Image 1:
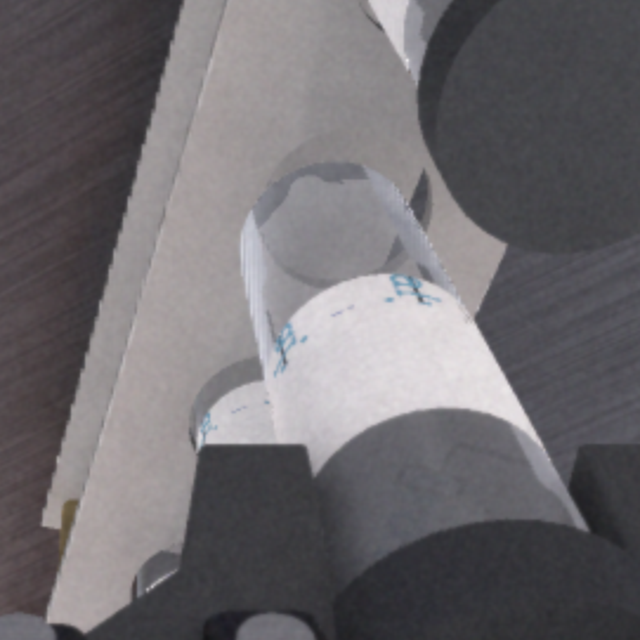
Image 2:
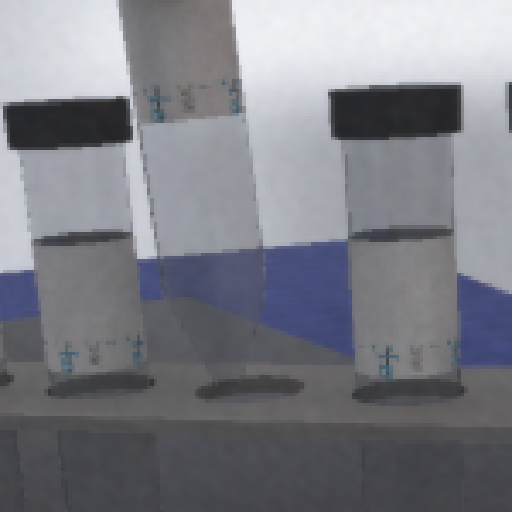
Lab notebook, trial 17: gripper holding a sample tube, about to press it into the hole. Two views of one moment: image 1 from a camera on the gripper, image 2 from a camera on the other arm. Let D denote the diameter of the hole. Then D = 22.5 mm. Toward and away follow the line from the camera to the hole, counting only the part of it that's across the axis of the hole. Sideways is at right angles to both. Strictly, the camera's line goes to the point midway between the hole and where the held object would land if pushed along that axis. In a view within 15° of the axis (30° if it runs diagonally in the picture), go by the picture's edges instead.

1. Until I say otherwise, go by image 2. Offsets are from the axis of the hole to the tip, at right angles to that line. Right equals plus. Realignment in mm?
4.1 mm
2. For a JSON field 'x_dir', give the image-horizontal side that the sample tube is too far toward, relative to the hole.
left
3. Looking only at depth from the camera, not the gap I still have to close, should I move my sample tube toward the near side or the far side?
Toward the far side.
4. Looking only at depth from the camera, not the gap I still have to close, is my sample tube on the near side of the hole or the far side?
It's on the near side.
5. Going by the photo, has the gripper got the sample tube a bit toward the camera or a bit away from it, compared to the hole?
A bit toward the camera, 5.0 mm.
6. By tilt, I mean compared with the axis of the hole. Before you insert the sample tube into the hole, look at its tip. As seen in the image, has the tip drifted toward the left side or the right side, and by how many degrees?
The right side, 3 degrees
